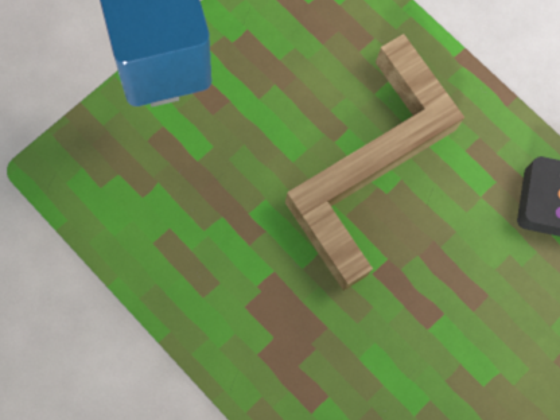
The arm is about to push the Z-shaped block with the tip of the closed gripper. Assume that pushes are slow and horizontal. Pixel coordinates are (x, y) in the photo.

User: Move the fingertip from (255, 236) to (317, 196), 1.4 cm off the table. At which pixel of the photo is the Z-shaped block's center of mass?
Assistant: (374, 160)

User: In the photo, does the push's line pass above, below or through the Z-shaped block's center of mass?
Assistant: Through it

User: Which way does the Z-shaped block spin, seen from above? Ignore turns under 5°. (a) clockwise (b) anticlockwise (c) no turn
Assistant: c
